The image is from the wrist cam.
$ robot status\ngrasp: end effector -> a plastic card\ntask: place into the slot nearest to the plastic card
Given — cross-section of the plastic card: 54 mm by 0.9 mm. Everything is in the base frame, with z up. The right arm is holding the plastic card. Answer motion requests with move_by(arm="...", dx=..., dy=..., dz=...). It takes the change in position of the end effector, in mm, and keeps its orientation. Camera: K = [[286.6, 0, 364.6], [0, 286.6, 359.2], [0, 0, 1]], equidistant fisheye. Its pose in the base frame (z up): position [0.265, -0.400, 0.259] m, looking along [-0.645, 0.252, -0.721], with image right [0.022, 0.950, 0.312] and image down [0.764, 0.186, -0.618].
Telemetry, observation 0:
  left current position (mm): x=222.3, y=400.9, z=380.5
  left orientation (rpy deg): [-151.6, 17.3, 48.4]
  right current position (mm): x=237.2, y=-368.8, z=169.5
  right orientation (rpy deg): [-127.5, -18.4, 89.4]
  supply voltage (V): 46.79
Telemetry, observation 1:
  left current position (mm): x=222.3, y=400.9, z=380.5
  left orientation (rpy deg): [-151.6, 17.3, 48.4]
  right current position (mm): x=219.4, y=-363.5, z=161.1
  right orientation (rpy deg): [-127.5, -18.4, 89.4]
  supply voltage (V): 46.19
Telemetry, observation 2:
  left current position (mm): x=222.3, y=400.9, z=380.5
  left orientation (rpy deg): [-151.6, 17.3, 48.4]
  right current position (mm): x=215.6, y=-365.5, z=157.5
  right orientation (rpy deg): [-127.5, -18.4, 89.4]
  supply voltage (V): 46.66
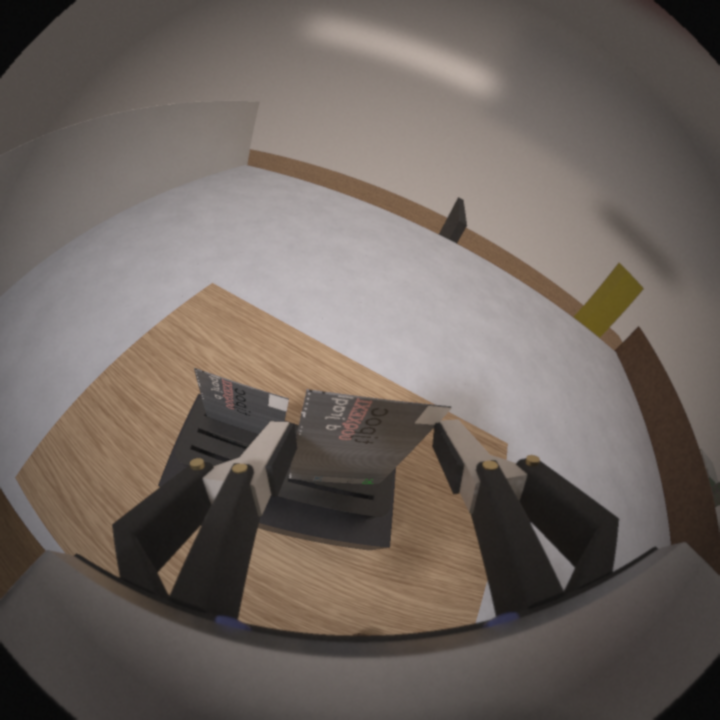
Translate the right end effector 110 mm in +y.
move_by(arm="right", dx=0.0, dy=110.0, dz=0.0)
